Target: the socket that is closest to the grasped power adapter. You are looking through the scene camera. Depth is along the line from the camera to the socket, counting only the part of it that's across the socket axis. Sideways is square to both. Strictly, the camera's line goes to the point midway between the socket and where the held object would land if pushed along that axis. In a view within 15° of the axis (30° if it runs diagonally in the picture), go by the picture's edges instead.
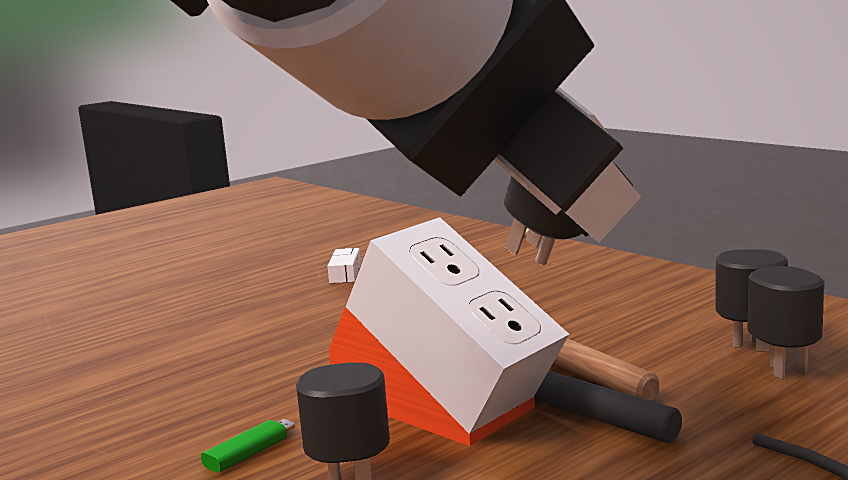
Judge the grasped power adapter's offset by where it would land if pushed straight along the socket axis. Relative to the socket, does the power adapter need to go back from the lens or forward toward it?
Back from the lens, 4 mm.
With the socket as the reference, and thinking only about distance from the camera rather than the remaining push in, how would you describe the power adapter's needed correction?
Further from the camera
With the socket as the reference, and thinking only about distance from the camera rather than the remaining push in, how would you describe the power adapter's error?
Closer to the camera than the target
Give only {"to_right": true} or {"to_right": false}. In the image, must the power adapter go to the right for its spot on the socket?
{"to_right": true}
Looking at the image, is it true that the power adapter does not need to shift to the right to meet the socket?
No
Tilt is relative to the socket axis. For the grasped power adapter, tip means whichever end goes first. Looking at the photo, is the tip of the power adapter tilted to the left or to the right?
To the right.
